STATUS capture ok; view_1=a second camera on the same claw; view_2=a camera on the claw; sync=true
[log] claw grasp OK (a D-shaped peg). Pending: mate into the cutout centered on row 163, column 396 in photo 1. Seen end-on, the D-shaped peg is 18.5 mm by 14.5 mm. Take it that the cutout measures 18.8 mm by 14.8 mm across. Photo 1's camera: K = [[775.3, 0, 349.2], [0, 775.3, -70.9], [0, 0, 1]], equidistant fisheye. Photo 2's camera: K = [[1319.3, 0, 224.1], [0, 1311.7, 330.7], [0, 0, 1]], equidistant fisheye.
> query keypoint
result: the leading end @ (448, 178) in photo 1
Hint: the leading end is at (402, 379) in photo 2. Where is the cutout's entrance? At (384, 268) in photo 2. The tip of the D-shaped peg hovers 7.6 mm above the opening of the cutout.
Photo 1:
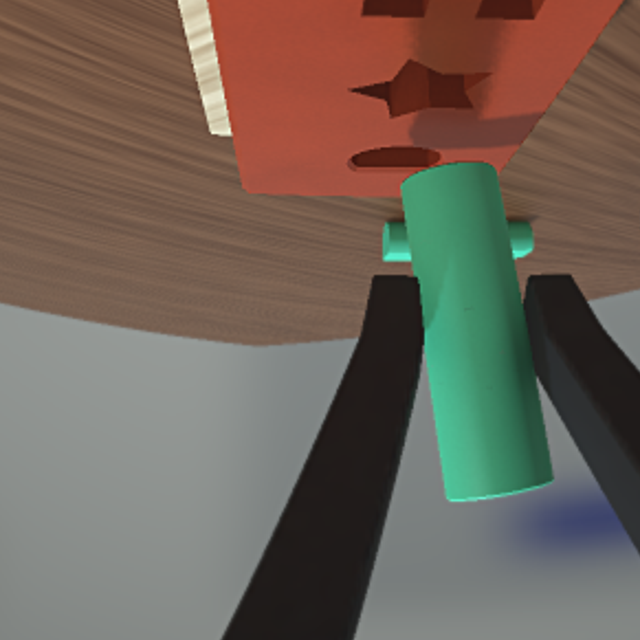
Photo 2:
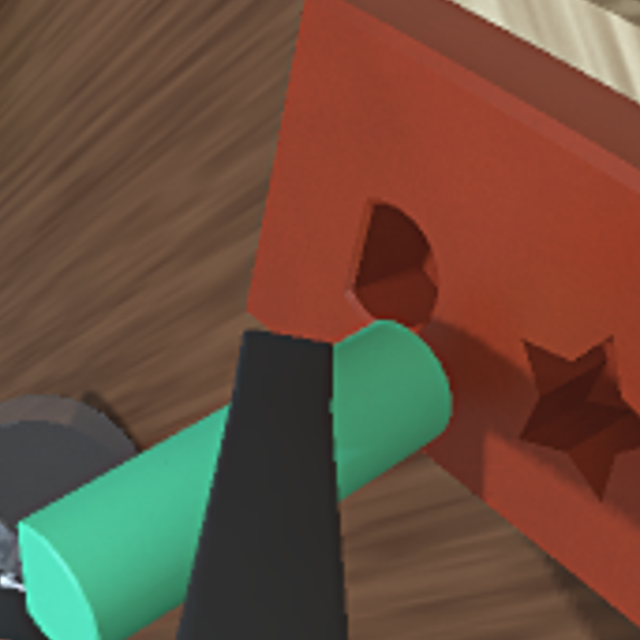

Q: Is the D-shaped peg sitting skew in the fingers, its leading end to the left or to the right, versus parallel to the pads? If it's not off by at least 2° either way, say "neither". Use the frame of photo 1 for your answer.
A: Left
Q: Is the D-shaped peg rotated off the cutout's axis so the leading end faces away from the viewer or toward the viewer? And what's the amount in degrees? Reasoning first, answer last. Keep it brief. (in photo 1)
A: If it were straight, the D-shaped peg would be seen about 73° from end-on
It's seen about 72° from end-on
Its tail end leans 73 - 72 = 1° toward the viewer, so its leading end points away from the viewer
Answer: Away, 1°
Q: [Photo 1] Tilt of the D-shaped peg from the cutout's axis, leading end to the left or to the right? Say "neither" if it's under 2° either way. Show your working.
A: Leading end at (448, 178)
50 mm back along its center line: (492, 438)
If it were straight, that would be at (460, 441)
The difference has a component of 31.9 px to the right
At about 5.84 px/mm, that's 31.9 / 5.84 = 5.5 mm
Its tail end leans asin(5.5 / 50) = 6° that way, so its leading end points to the left
Answer: Left
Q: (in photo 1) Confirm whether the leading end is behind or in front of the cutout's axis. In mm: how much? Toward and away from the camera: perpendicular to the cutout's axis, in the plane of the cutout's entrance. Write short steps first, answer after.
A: Photo 1: leading end at (448, 178), cutout at (396, 163)
Photo 2: leading end at (402, 379), cutout at (384, 268)
Let g be the gap along the axis, d the offset away from photo 1's camera, and s the offset to the right in photo 1
s ≈ 10.2 mm
In photo 1 it looks 3.3 mm out along the axis: 0.95 g + 0.32 d - 0.01 s = 3.3
In photo 2 it looks 15.2 mm across the axis (down is positive): -0.6 d + 0.8 s = 15.2
Solving: g = 7.5 mm, d = -11.7 mm
Answer: In front, 11.7 mm
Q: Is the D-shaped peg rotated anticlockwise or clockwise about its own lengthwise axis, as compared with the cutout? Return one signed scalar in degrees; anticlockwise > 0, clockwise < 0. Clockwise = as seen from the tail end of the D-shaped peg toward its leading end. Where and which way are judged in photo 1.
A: 3
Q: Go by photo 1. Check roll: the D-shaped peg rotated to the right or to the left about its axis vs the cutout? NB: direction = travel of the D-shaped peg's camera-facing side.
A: Left
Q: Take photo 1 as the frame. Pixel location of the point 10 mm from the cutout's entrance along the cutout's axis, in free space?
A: (397, 208)
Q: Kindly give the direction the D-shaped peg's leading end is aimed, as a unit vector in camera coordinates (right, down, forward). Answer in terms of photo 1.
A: [-0.11, -0.79, 0.60]
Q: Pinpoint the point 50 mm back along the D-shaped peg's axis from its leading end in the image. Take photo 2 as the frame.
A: (115, 554)
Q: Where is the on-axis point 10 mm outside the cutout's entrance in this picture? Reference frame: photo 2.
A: (335, 288)
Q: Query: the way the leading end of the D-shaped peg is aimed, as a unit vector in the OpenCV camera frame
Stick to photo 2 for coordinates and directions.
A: [0.75, -0.39, 0.53]
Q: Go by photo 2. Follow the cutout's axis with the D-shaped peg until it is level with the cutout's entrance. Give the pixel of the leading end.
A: (438, 362)
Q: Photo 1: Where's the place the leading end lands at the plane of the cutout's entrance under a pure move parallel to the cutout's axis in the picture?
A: (446, 141)
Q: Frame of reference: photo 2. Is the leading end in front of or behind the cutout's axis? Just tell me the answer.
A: In front
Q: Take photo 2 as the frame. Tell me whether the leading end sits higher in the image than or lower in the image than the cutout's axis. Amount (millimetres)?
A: Lower, 15.3 mm
